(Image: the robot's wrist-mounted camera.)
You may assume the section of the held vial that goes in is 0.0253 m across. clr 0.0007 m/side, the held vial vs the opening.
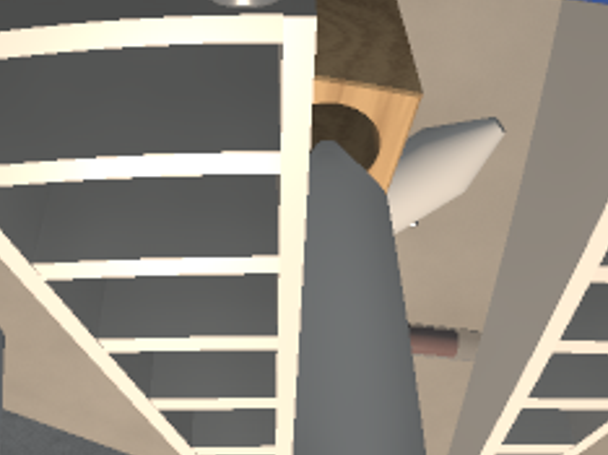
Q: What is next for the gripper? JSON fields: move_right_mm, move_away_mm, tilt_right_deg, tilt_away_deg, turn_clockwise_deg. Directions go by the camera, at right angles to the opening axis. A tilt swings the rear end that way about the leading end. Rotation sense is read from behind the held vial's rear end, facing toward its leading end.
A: {"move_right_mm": 0.0, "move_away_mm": 0.0, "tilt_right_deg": 0, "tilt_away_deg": 0, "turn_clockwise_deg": 0}
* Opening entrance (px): [326, 146]
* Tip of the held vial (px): [327, 149]
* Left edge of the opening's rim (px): [272, 151]
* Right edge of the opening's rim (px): [380, 142]
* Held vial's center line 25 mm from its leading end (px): [333, 216]
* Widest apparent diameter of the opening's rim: 108 px
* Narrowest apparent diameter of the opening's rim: 83 px
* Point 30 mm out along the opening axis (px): [334, 227]
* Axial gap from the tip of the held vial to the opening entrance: 2 mm
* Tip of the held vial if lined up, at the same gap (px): [327, 149]
